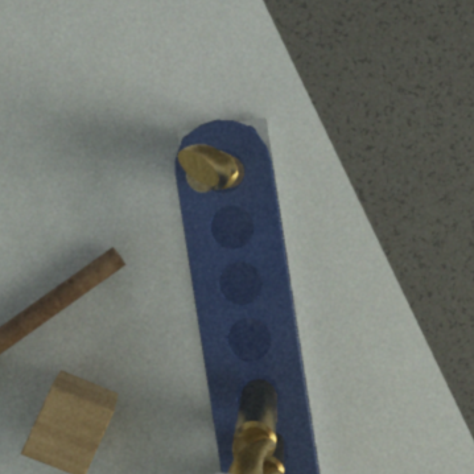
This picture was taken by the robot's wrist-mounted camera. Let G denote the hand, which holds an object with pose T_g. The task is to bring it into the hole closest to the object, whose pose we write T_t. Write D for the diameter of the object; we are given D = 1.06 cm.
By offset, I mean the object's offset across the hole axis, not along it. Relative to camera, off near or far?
Near
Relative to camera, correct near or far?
Far
